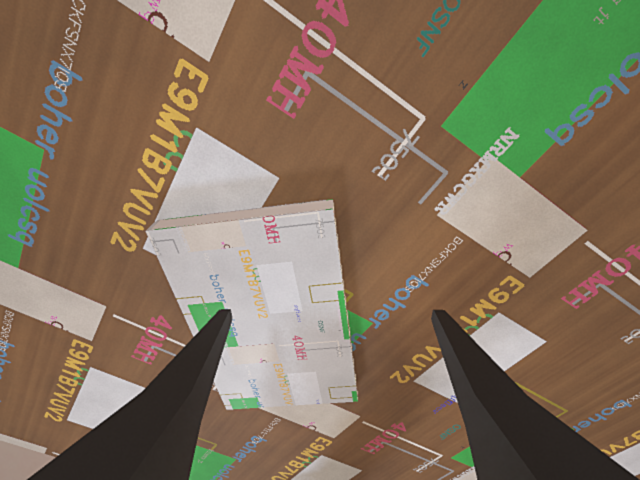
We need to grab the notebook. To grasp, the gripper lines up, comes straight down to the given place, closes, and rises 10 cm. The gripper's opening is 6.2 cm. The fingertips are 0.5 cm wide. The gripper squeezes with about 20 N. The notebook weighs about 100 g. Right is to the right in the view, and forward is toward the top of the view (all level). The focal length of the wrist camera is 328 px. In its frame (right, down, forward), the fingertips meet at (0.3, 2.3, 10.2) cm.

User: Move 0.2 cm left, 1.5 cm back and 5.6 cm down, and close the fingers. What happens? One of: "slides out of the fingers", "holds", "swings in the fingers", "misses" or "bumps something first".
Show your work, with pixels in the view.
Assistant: Open fingertips: (261, 257) and (390, 256)
Their height above the table: 0.7 cm
Way in: a finger hits the notebook at (260, 265).
Answer: bumps something first
